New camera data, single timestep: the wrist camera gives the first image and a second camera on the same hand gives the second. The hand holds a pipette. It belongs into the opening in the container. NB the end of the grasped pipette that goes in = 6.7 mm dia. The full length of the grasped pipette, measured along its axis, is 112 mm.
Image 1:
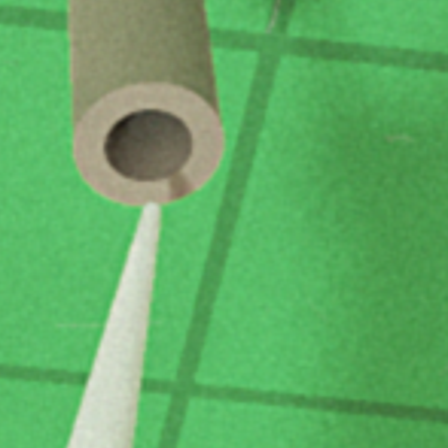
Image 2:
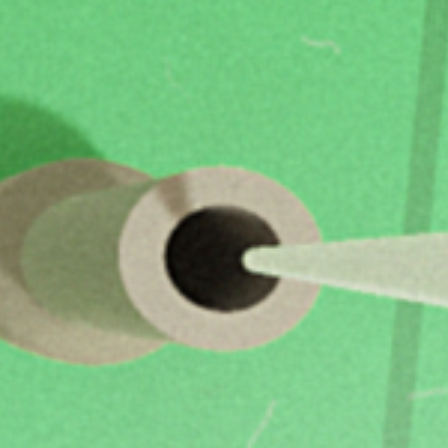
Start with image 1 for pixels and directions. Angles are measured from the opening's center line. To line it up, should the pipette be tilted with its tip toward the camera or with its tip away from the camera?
Tilt it 3° with its tip toward the camera.
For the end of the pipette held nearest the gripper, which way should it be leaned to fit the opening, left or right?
right
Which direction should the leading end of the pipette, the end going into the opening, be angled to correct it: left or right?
left
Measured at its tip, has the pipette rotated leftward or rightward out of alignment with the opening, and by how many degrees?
Rightward, 10°
